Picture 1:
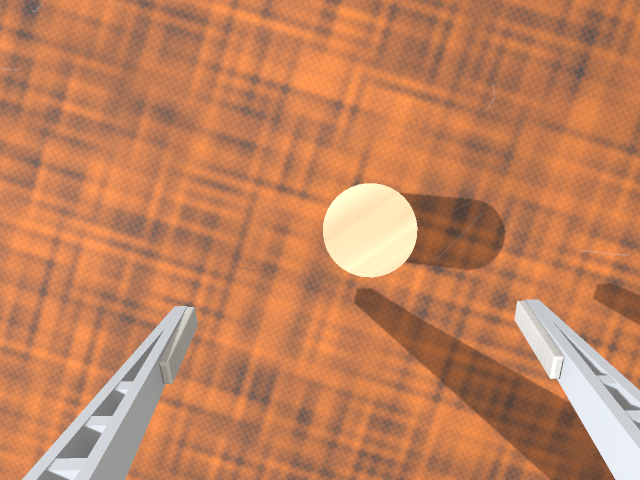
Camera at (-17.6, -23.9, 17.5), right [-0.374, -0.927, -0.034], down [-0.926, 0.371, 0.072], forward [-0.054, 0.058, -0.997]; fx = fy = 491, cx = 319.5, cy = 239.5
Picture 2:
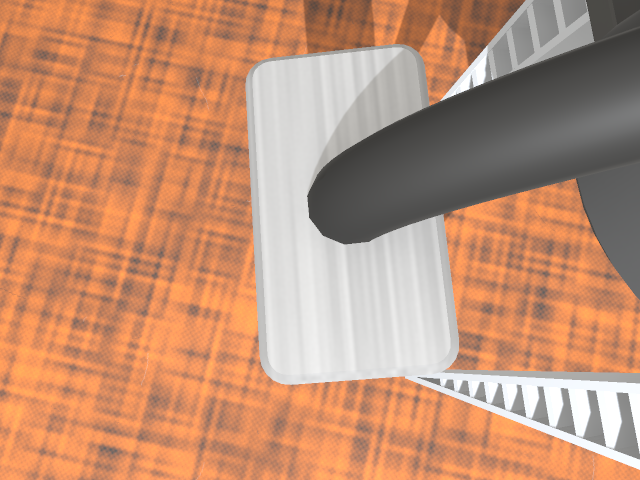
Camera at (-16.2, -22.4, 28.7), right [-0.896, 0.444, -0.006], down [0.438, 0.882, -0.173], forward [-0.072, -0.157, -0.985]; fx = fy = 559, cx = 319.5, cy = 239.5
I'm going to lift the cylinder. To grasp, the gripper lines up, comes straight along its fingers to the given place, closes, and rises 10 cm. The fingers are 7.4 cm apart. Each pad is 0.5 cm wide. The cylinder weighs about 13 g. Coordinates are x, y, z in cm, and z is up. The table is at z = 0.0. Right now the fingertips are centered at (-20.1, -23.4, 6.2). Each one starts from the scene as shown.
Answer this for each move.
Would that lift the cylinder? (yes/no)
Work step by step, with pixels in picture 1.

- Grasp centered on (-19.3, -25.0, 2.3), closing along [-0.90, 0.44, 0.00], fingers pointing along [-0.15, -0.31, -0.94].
Open fingertips: (380, 361) and (398, 122)
Their height above the table: 2.3 cm
Way in: clear.
The fingers overlap it by 3.0 cm from their tips.
Width at the pads: 2.4 cm
Once gripped, the pads press on it about 5° from head-on.
Weight: about 13 g
Center of mass: (364, 226)
The pads can hold that.
Answer: yes

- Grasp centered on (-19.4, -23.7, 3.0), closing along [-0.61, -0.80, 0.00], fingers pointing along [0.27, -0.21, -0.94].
Open fingertips: (233, 232) and (473, 299)
Their height above the table: 3.0 cm
Way in: clear.
The fingers overlap it by 0.7 cm from their tips.
They meet a corner or a slope.
That's too steep for friction to hold.
Answer: no

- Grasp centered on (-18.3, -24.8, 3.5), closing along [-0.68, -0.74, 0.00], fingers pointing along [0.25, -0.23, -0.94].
Open fingertips: (251, 171) and (495, 263)
Their height above the table: 3.5 cm
Way in: clear.
The fingers overlap it by 1.7 cm from their tips.
Width at the pads: 2.3 cm
Once gripped, the pads press on it head-on.
Weight: about 13 g
Center of mass: (364, 226)
The pads can hold that.
Answer: yes
